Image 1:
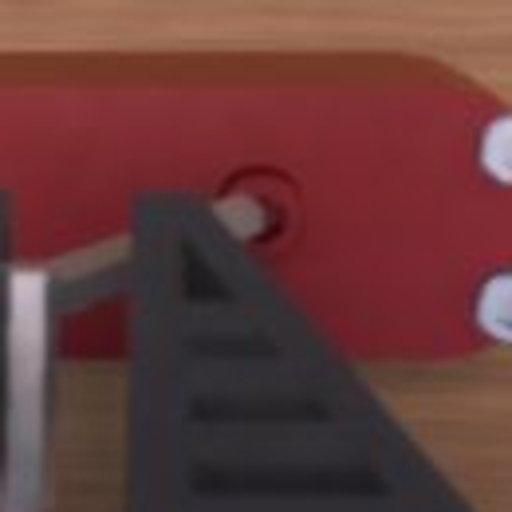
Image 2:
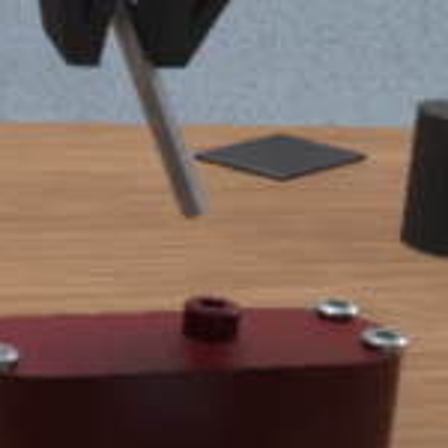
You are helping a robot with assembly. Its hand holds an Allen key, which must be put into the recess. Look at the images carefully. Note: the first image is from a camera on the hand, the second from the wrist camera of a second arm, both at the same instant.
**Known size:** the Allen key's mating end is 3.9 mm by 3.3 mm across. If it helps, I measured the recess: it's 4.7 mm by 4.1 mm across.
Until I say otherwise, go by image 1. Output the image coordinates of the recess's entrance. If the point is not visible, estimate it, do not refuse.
[262, 219]
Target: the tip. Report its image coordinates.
[242, 217]
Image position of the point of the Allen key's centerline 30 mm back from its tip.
[73, 282]
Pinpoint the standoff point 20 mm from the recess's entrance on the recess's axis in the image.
[281, 284]
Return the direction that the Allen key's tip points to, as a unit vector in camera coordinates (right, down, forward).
[0.43, -0.02, 0.90]
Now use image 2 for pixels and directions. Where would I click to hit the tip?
[195, 213]
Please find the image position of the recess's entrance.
[212, 303]
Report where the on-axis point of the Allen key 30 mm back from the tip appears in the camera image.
[121, 10]
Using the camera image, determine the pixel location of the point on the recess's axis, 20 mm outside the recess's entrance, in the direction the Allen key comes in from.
[227, 162]
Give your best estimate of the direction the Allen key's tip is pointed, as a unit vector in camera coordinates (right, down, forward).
[0.30, 0.85, 0.44]
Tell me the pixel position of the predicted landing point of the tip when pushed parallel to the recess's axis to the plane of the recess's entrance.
[186, 297]
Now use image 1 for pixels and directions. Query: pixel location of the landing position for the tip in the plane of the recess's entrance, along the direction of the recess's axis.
[234, 183]
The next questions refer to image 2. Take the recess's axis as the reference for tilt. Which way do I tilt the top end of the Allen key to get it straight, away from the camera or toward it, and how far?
Away from the camera, 7 degrees
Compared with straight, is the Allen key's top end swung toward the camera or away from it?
The top end is swung toward the camera.
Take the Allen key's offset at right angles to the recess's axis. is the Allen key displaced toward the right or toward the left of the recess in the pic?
toward the left
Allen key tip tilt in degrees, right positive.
24
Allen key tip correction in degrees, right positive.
-24
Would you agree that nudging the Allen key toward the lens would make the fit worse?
No
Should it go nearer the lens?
Yes
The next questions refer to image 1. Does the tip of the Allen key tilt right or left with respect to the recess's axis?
right
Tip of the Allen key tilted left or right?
Right
